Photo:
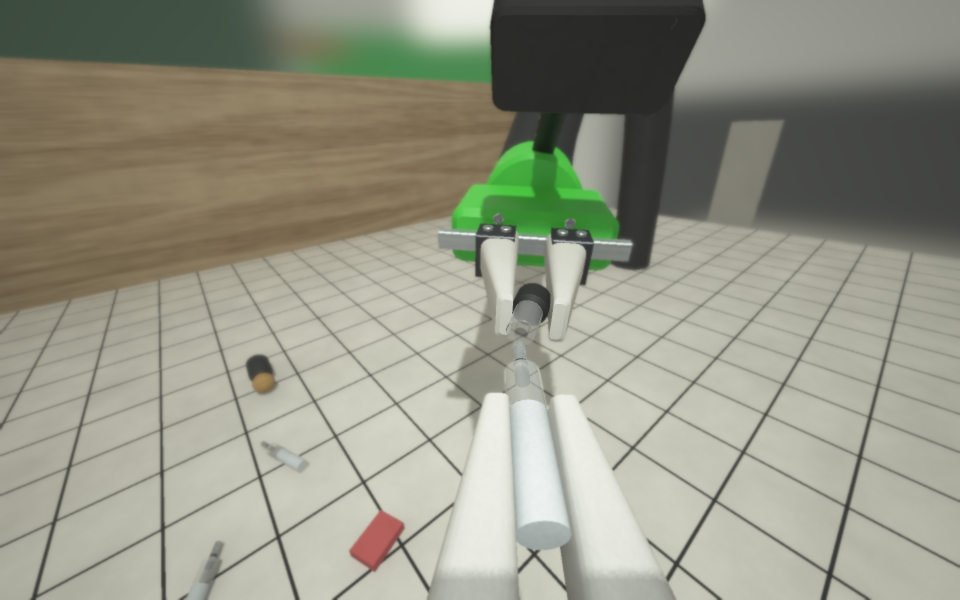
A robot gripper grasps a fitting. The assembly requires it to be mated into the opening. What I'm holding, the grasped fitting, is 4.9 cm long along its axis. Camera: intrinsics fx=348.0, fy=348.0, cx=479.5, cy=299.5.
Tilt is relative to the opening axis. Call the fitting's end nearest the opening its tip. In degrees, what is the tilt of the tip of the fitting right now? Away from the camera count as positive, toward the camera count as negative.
+4°

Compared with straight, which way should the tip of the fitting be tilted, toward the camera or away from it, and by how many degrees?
Toward the camera, 4°

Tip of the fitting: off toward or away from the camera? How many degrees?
Away, 4°

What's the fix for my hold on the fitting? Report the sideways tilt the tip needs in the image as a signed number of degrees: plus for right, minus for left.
16°

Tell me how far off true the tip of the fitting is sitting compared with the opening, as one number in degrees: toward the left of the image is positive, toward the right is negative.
16°

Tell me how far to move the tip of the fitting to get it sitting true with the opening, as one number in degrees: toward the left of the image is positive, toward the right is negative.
-16°

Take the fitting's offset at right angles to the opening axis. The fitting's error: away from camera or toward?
Toward the camera.

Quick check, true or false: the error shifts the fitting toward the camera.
True

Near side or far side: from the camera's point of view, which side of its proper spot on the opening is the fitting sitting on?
Near side
